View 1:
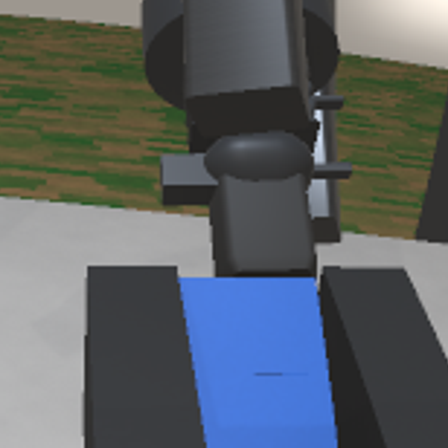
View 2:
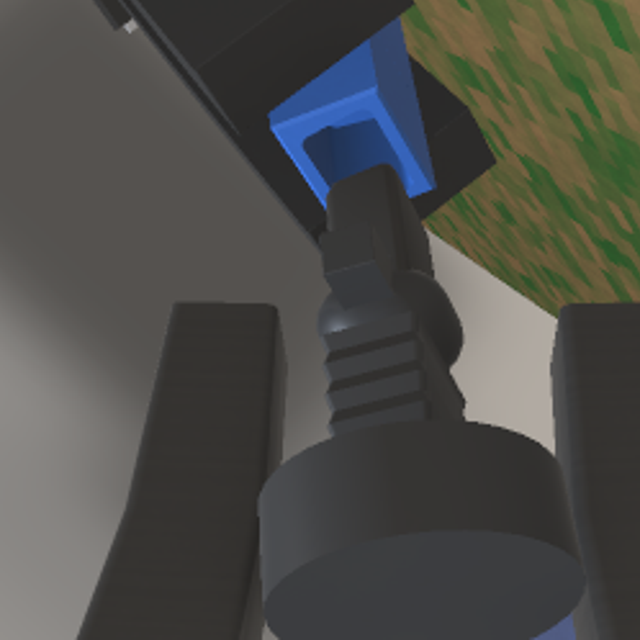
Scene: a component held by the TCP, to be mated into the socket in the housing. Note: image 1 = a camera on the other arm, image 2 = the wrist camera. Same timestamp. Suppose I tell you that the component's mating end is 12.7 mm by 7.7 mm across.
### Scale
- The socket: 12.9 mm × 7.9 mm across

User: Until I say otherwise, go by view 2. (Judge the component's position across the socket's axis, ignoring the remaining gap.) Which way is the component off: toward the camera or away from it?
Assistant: Away from the camera, 4 mm.
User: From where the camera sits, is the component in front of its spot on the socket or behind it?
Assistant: behind
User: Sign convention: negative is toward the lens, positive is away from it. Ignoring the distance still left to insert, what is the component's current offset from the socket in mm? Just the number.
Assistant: 4
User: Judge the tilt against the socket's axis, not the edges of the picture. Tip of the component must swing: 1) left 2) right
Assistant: 1
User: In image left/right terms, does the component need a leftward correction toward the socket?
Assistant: Yes
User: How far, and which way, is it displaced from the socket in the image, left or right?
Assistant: 1 mm right
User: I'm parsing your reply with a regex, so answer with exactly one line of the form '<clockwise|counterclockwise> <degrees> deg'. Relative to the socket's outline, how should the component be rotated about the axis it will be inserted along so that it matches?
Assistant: counterclockwise 4 deg
